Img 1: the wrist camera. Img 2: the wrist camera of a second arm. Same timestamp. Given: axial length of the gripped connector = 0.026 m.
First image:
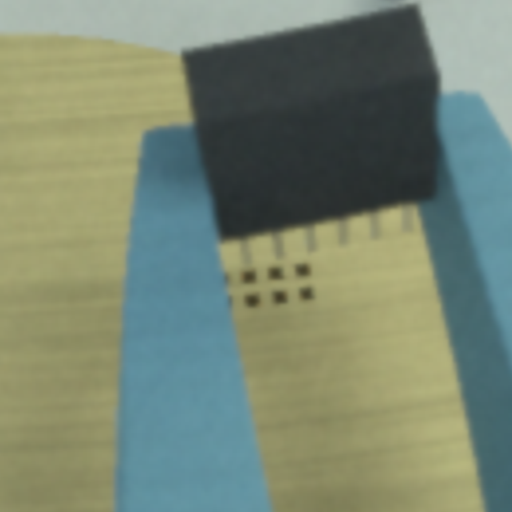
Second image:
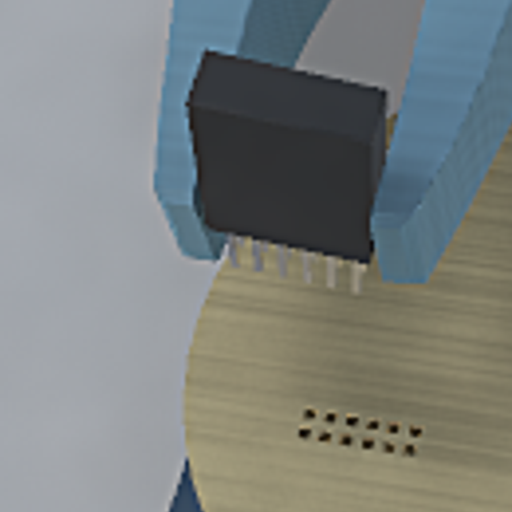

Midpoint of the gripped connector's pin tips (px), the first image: (324, 231)
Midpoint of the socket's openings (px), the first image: (237, 289)
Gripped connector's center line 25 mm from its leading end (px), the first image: (309, 68)
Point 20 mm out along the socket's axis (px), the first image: (254, 190)
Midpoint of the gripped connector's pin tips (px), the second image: (298, 266)
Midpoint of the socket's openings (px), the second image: (359, 431)
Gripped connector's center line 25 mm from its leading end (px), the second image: (288, 101)
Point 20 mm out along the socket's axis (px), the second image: (330, 334)
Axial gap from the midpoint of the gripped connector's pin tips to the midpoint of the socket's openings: 22.5 mm
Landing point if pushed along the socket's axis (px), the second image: (334, 382)
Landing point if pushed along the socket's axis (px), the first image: (295, 339)

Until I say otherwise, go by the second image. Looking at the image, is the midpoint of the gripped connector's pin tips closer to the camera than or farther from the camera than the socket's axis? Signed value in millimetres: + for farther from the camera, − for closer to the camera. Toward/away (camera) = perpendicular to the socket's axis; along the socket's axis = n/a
7.3

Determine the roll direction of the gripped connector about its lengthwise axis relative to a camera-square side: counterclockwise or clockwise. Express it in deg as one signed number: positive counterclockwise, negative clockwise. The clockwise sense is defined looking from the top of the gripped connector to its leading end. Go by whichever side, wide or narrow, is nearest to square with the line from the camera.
-17

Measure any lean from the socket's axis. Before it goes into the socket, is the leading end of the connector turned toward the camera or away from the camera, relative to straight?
away

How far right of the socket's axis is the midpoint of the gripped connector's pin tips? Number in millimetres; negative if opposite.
-1.1

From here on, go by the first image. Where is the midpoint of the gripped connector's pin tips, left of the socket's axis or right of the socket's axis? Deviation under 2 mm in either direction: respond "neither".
Right

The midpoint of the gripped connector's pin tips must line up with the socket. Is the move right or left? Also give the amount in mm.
Left, 6.2 mm
